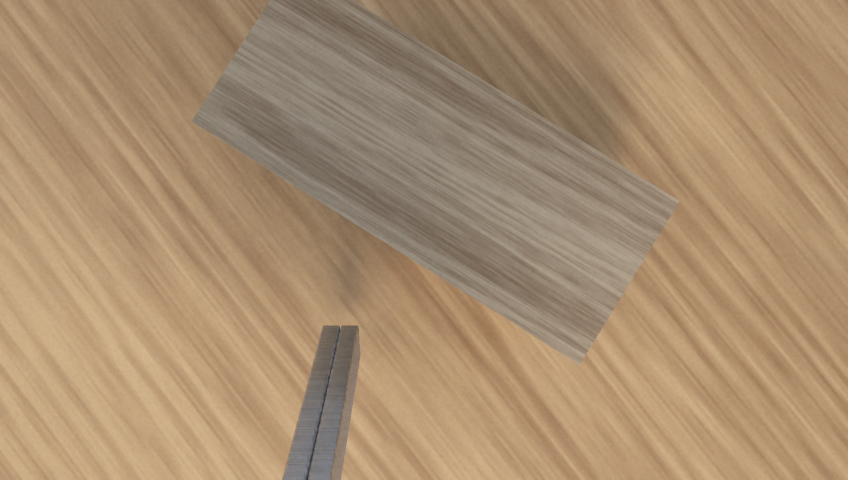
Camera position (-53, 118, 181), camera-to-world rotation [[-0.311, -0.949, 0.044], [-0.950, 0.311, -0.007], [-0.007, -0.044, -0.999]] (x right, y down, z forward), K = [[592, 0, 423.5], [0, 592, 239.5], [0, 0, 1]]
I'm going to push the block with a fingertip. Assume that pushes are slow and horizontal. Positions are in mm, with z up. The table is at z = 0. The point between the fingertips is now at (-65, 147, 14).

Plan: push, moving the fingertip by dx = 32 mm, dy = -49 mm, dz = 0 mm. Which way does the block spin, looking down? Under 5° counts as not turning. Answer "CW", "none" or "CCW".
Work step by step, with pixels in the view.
The push goes from (342, 338) to (472, 178).
In the view, it goes mostly up.
The center of mass is at (433, 176).
The push's line passes right of the center of mass.
Pushing up, right of the center of mass, turns it counterclockwise.
Answer: CCW
